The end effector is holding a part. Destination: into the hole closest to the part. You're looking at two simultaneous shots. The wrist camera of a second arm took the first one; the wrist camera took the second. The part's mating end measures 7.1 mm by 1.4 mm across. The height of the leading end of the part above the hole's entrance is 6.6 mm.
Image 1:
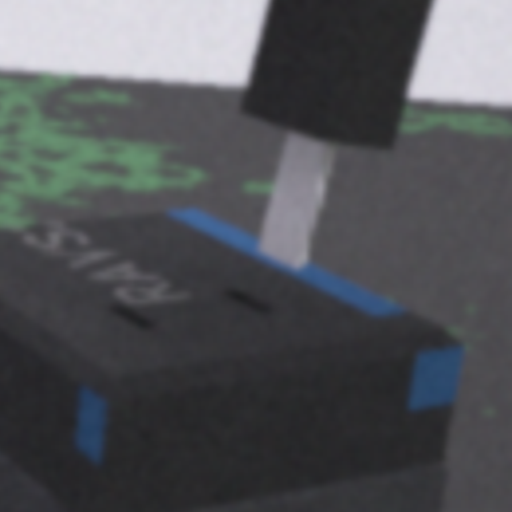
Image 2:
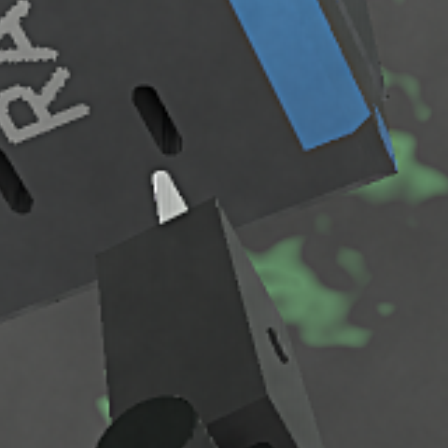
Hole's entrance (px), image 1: (248, 301)
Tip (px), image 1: (280, 258)
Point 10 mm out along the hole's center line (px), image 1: (259, 217)
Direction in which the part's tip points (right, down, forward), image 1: [-0.19, 0.94, 0.28]
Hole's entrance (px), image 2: (157, 120)
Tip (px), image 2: (173, 200)
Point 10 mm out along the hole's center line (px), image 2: (151, 178)
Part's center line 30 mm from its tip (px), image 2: (218, 416)
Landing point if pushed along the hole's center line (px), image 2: (176, 161)
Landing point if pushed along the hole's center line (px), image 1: (272, 315)
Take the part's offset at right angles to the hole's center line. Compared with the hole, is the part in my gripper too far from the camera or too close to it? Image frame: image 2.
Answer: It's too far from the camera.
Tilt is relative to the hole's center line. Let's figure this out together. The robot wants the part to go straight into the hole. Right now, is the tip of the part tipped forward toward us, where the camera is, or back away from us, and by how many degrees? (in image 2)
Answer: Back away from us, 4 degrees.
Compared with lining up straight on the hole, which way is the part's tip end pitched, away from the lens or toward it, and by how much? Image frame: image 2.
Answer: Away from the lens, 4°
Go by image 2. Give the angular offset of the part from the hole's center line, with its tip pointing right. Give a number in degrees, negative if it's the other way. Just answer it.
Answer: -8
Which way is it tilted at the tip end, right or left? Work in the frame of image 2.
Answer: left
